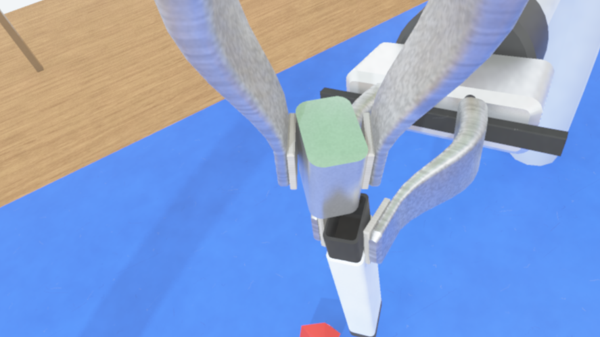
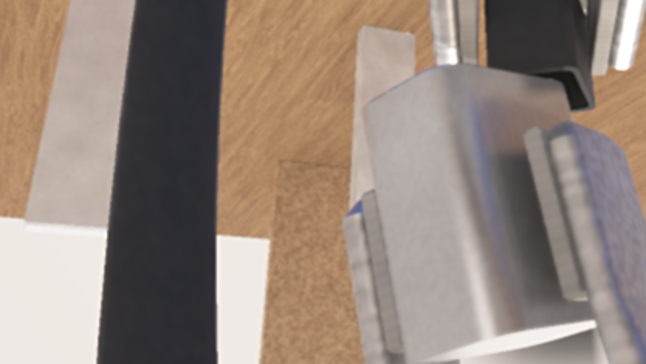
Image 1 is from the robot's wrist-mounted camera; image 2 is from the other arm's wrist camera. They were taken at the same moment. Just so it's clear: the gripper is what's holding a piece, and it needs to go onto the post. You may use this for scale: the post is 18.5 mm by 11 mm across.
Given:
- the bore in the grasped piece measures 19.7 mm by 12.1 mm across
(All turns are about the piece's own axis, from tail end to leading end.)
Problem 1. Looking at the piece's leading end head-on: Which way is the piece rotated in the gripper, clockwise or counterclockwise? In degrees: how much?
13 degrees clockwise
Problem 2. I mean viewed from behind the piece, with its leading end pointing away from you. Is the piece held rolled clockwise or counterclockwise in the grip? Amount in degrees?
13 degrees counterclockwise
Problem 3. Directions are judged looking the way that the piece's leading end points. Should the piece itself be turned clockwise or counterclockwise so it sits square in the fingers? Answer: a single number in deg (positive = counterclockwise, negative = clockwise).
-13
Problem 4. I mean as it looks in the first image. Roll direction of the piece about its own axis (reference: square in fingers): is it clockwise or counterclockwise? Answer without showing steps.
counterclockwise
